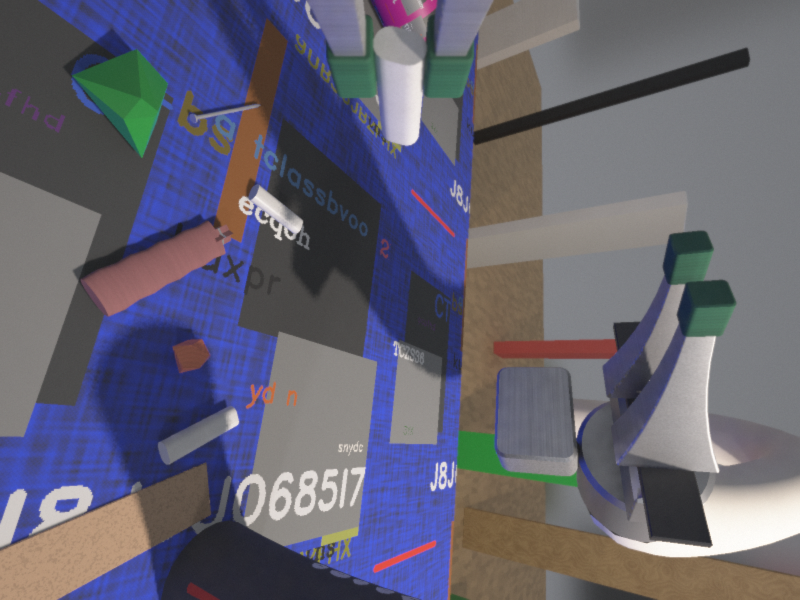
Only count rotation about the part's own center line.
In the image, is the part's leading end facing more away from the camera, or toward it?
Away
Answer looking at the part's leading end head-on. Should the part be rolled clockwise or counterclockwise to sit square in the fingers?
Clockwise
